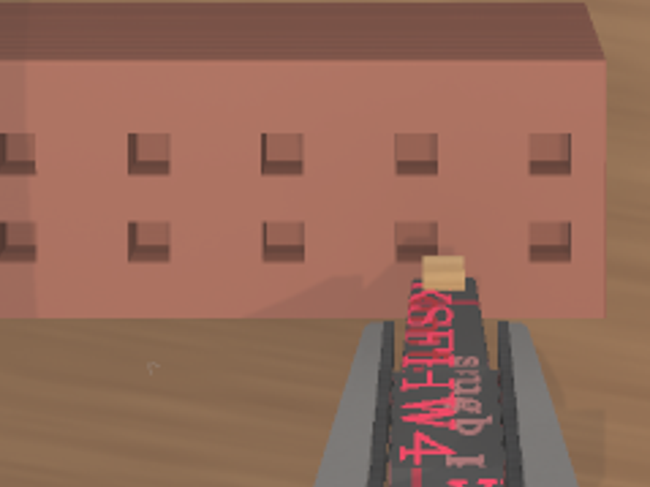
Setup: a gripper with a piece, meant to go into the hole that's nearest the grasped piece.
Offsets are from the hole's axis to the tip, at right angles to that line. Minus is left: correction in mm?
-4 mm

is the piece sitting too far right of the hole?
yes

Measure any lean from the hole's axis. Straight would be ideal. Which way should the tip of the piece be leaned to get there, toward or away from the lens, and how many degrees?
Away from the lens, 3°

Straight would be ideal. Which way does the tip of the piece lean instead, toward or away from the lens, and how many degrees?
Toward the lens, 3°

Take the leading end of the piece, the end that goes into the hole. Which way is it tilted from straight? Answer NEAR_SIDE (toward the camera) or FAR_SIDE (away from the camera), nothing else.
NEAR_SIDE

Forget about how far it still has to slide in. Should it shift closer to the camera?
Yes
